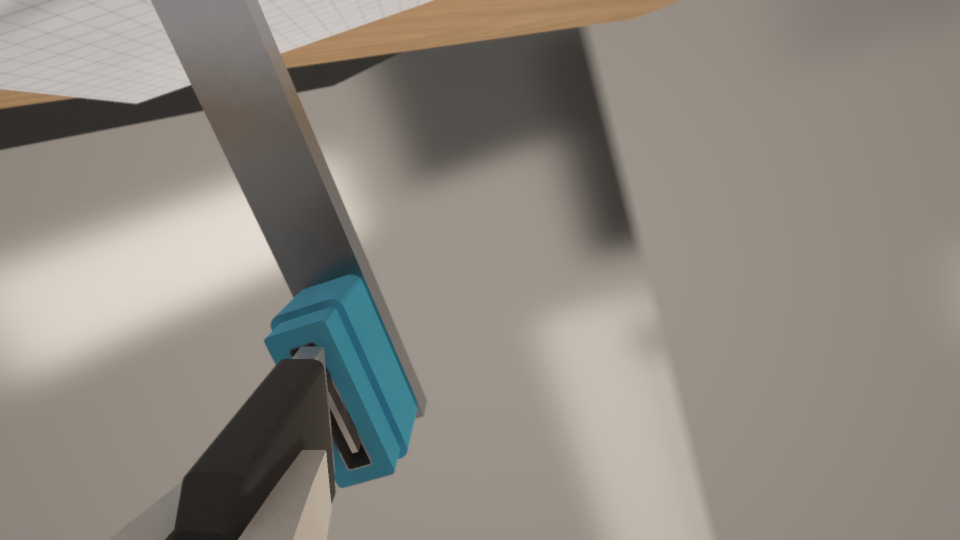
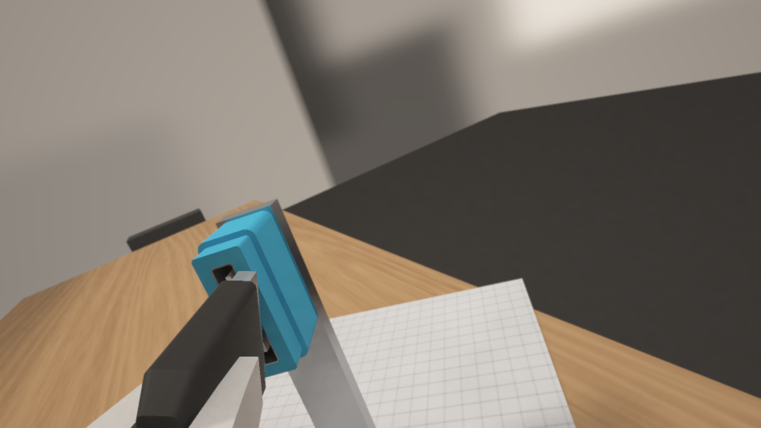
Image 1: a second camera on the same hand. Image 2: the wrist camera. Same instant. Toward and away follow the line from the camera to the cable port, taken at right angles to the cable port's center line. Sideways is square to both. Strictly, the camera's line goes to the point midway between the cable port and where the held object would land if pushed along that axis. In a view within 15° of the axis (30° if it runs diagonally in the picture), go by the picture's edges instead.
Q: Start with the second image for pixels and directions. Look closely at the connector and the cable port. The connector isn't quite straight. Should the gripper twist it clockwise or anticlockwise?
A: anticlockwise

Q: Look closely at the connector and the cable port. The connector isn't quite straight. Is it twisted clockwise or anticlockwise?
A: clockwise

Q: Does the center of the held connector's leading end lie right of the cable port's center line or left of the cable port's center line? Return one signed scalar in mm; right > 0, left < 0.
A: 2.5

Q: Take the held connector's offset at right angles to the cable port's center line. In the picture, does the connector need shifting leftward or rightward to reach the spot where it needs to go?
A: It needs shifting leftward.
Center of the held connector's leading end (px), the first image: [319, 411]
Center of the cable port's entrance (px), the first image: [332, 409]
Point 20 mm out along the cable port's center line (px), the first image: [303, 464]
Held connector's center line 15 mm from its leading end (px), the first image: [296, 451]
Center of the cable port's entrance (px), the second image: [246, 317]
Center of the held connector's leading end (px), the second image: [252, 322]
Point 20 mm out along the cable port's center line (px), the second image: [220, 359]
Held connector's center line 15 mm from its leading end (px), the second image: [234, 354]
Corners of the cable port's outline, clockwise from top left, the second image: [211, 270], [230, 264], [278, 360], [260, 365]
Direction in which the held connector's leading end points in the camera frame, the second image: [0.01, -0.31, 0.95]
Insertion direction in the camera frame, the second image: [0.01, -0.31, 0.95]
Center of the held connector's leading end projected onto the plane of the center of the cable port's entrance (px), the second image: [254, 319]
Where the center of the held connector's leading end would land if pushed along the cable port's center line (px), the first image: [321, 406]
